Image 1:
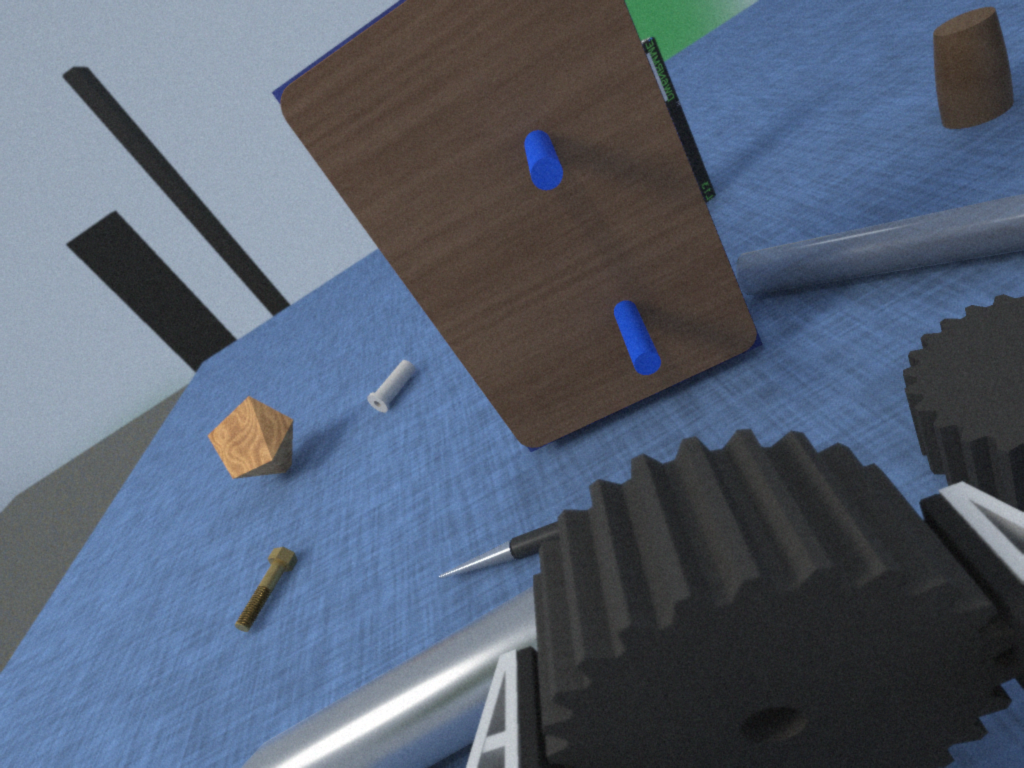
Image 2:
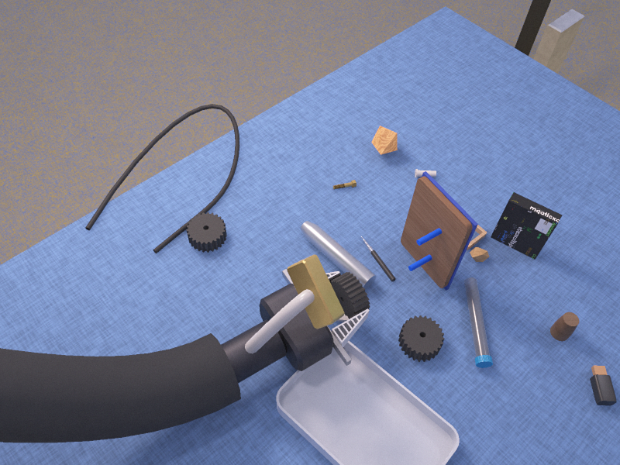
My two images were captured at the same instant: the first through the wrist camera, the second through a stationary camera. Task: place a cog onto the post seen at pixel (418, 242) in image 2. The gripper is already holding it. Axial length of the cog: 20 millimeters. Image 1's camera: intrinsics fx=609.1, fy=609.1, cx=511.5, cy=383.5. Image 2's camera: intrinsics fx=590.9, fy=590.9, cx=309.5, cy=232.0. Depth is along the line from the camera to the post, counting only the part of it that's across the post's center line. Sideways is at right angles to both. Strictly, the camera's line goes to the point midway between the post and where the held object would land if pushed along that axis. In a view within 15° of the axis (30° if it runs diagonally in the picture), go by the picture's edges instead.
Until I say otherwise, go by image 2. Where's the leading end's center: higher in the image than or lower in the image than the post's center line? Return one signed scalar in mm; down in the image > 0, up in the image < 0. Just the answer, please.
+13.9
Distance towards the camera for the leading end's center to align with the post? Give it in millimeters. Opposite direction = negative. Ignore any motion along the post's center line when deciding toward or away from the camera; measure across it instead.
+36.5
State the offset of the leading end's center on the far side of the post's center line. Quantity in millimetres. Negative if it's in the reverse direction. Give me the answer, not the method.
+36.5
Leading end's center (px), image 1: (716, 576)
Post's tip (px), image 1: (546, 173)
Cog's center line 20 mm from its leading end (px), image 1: (773, 723)
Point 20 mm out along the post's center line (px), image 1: (554, 199)
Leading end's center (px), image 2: (356, 291)
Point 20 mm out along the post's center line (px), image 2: (404, 250)
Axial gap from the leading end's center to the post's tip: 79.8 mm
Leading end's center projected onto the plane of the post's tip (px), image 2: (411, 260)
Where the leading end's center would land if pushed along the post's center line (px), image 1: (616, 317)
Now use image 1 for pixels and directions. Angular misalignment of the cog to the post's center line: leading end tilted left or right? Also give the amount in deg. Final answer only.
0°
